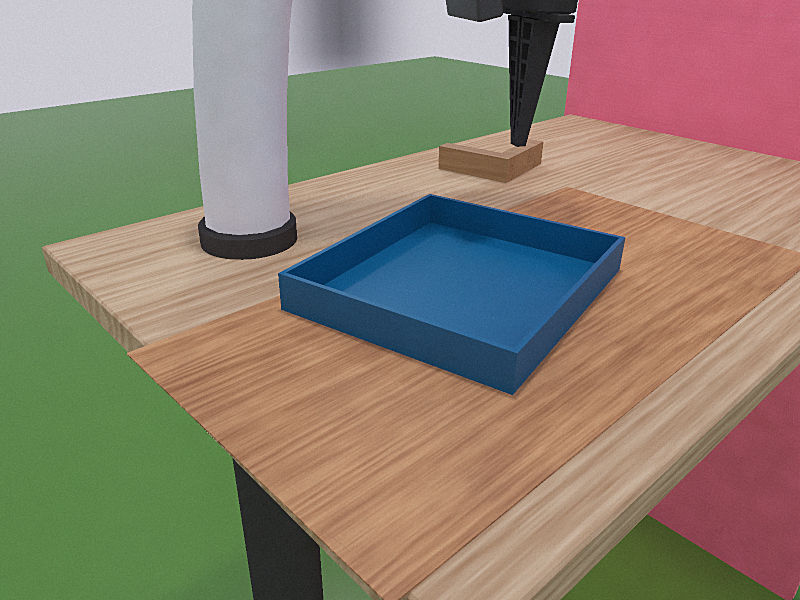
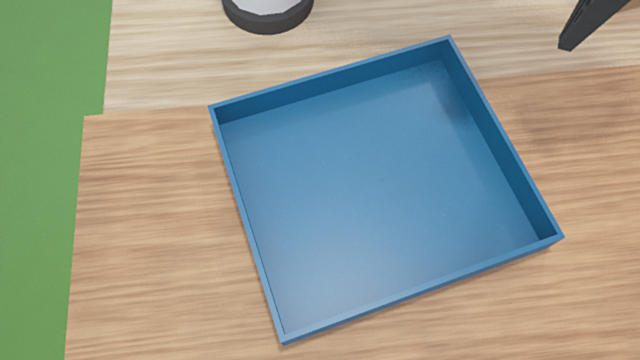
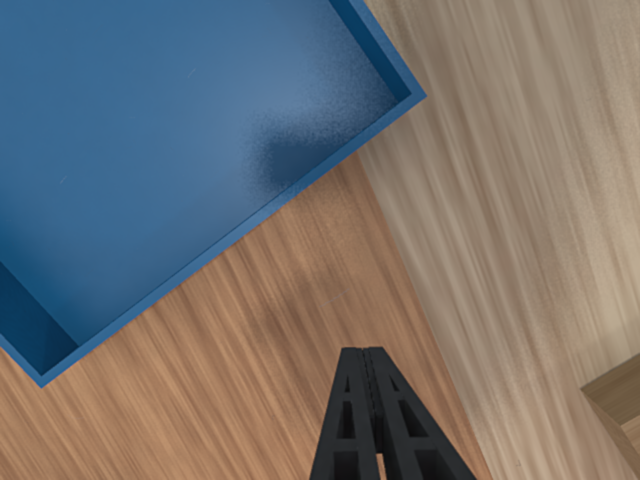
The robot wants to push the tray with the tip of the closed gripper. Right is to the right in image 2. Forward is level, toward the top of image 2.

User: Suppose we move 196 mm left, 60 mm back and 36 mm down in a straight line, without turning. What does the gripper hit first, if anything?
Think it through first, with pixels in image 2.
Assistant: Path of the gripper's tip: (564, 44) to (298, 138)
Height above the table: 79 mm to 44 mm
Nothing is in the way.
Answer: Nothing
